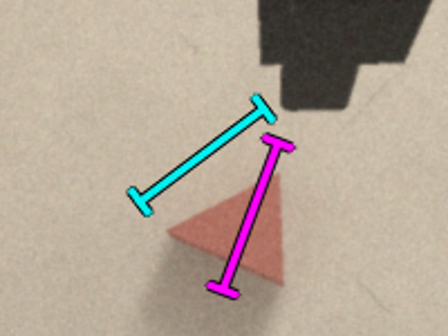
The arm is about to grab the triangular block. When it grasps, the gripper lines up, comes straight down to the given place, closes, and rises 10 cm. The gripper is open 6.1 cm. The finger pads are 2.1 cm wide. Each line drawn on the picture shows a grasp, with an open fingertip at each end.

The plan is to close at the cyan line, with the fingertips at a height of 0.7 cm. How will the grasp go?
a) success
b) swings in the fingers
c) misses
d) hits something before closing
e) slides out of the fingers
c
